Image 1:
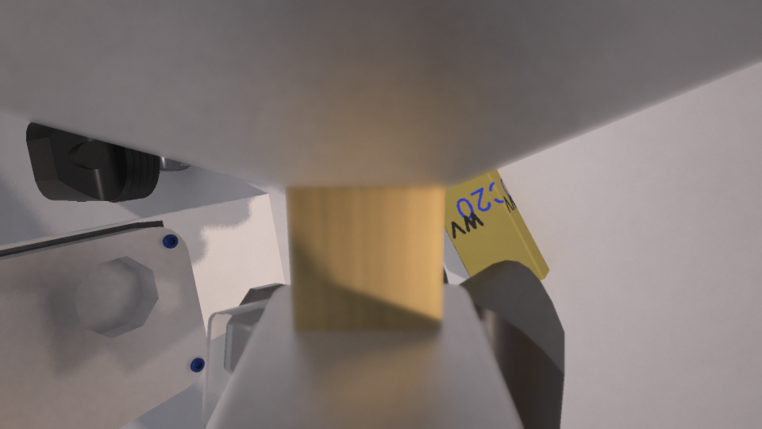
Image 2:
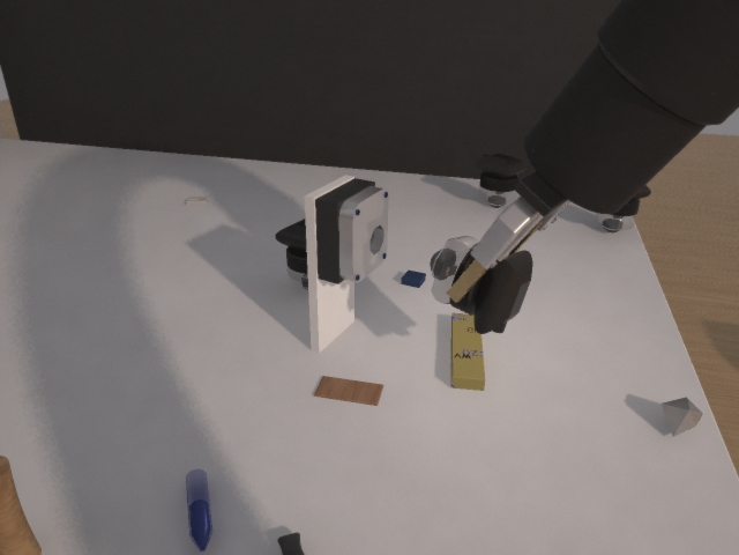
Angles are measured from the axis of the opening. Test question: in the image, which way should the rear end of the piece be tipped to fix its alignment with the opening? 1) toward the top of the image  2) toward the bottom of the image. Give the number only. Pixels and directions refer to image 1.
1
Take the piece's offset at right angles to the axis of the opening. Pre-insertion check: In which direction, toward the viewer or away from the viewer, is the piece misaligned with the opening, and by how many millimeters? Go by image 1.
Away from the viewer, 4.5 mm
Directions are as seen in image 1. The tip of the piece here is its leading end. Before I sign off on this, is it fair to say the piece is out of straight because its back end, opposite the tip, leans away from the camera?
Yes
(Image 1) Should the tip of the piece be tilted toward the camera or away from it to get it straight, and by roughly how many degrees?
Away from the camera, 11°
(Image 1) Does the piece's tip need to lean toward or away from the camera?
It needs to lean away from the camera.
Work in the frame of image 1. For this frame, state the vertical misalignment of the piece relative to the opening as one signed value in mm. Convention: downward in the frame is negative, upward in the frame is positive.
-4.1 mm
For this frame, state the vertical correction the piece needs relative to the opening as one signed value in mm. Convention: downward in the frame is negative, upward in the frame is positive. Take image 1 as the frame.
+4.1 mm
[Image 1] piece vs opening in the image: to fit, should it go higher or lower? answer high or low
high
